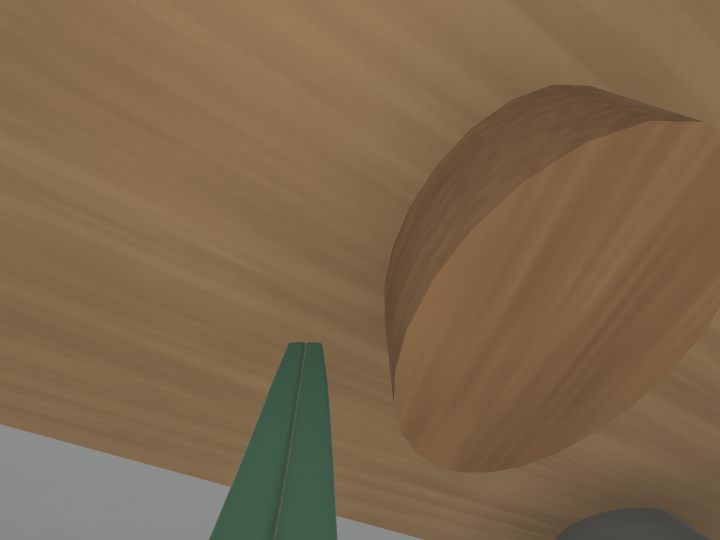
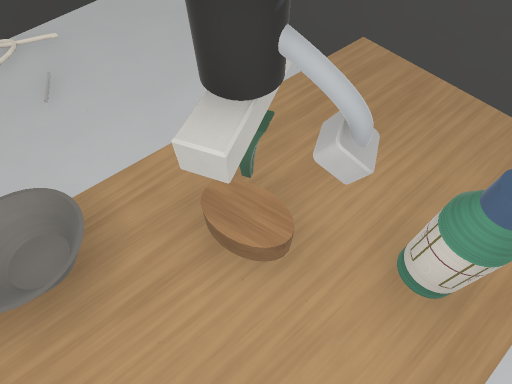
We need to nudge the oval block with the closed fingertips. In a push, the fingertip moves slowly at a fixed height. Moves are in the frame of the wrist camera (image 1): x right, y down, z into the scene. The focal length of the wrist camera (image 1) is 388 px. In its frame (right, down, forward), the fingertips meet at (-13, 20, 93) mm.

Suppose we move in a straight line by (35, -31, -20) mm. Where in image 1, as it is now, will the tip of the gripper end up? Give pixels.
(477, 209)

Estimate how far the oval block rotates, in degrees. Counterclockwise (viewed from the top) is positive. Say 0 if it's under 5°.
-25
